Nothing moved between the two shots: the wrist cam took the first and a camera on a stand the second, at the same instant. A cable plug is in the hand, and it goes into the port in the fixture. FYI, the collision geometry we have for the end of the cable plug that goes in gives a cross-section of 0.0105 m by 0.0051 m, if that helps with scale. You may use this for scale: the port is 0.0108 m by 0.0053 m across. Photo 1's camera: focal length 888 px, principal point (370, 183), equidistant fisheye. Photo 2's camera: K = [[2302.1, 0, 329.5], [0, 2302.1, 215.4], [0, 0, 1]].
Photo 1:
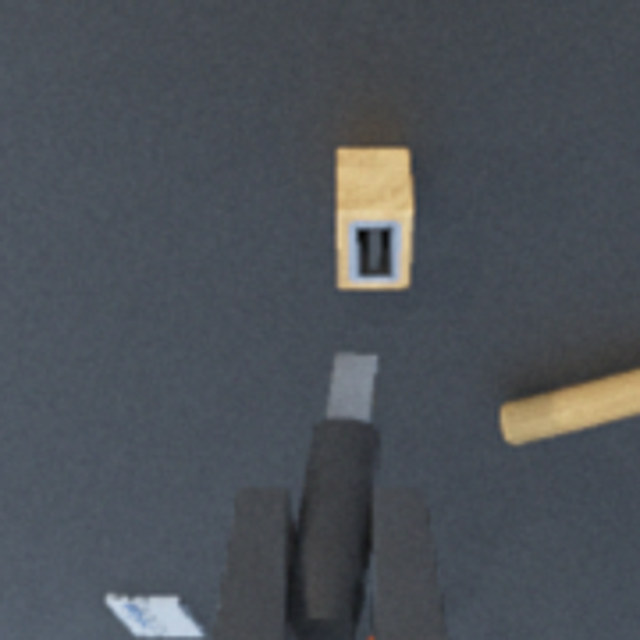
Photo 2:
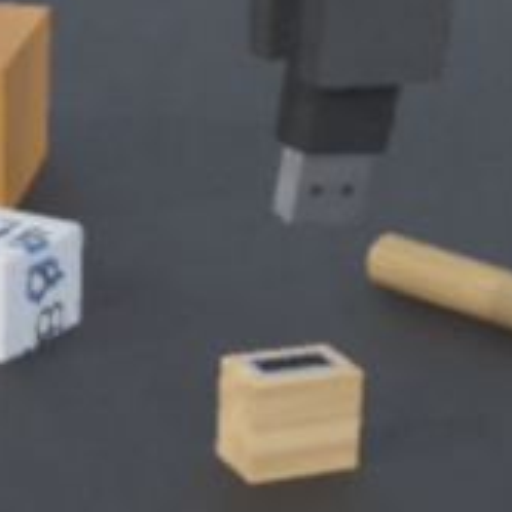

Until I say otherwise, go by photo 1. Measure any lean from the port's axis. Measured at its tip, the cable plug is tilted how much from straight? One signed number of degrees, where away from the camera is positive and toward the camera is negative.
-4°
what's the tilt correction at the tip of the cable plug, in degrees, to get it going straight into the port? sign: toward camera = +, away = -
-4°
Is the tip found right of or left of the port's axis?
Left
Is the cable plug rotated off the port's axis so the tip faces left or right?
Right
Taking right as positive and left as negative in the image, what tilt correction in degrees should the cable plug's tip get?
-7°
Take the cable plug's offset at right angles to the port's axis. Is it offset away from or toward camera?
Away
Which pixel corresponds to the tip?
(356, 375)
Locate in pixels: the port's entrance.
(374, 252)
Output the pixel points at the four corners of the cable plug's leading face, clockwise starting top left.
(336, 351), (376, 354), (375, 397), (338, 393)
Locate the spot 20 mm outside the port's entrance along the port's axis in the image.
(378, 362)
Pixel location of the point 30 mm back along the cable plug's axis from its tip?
(328, 592)
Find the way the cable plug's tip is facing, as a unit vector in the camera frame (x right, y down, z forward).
[0.10, -0.71, 0.70]
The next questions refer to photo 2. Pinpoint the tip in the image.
(316, 217)
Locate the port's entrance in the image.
(292, 363)
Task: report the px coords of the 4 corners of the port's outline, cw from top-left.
(247, 361), (318, 352), (336, 365), (264, 374)
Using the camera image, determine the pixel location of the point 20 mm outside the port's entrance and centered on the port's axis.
(300, 222)
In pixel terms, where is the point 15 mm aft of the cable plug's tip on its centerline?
(336, 111)
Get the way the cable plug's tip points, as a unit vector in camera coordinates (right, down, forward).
[-0.18, 0.92, 0.36]
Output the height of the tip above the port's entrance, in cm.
2.14 cm
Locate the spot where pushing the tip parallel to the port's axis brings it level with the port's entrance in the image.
(307, 369)
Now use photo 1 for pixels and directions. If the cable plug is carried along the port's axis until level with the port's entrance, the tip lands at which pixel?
(355, 257)
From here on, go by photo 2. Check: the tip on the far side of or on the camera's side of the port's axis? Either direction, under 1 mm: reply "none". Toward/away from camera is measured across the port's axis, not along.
Camera's side
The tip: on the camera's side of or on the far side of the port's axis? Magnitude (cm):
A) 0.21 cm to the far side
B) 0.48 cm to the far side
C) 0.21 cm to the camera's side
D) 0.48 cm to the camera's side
C
